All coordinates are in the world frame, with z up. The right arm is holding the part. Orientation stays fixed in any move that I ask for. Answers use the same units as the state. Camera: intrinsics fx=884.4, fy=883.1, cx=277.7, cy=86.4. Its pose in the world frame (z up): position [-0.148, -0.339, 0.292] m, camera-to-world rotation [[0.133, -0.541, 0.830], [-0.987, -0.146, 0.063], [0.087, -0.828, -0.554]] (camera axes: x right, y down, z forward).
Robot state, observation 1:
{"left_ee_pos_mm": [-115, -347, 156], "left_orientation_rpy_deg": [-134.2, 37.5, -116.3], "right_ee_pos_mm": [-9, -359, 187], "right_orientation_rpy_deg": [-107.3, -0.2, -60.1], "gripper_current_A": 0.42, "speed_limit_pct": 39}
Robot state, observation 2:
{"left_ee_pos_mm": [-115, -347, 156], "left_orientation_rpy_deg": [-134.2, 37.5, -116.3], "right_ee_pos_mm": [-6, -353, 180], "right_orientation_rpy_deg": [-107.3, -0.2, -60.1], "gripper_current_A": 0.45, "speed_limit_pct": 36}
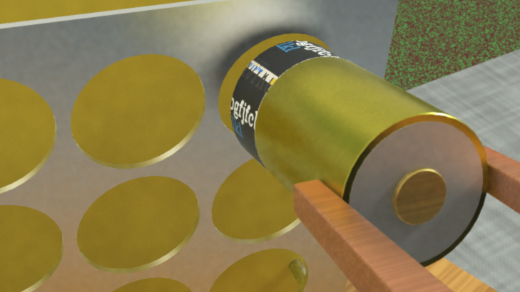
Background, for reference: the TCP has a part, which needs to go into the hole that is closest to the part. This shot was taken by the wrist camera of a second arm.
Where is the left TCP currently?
[-115, -347, 156]
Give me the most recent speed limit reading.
36%
